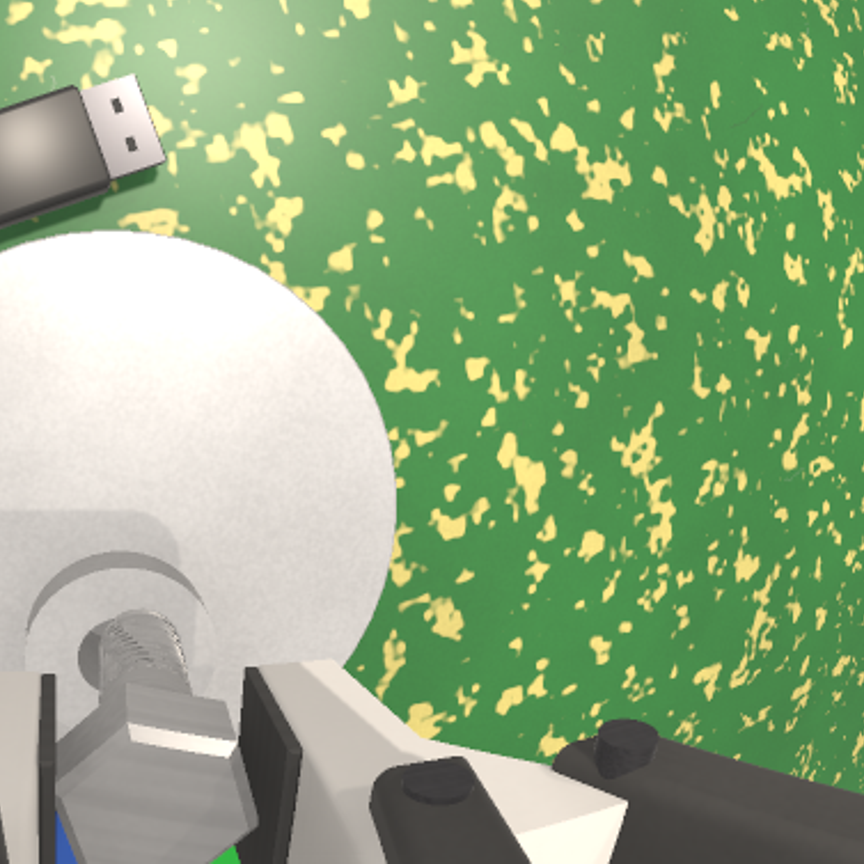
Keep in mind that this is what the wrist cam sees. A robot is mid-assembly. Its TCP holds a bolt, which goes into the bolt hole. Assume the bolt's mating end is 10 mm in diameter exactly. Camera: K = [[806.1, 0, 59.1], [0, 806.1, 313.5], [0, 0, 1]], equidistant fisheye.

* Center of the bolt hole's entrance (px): (121, 657)
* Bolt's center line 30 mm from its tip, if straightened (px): (171, 774)
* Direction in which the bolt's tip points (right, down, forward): [0.05, 0.00, 1.00]
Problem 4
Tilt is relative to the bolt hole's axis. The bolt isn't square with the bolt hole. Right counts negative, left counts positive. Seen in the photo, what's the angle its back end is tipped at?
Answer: 3°
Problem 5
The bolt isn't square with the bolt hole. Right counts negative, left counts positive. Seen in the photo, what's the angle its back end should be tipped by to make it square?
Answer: -3°
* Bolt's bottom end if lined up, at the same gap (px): (122, 661)
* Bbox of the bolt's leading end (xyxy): [100, 608, 179, 678]
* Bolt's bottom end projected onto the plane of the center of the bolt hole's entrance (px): (138, 640)
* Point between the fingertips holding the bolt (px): (147, 758)
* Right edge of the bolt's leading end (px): (178, 636)
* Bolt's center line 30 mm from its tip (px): (153, 776)
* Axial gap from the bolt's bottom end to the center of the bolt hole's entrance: 1.4 mm
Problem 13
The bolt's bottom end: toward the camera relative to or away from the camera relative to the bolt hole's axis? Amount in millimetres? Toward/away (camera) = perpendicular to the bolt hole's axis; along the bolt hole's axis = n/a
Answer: Toward, 1.9 mm
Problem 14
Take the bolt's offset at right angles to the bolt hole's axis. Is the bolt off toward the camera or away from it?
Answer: toward
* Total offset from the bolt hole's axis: 3.2 mm
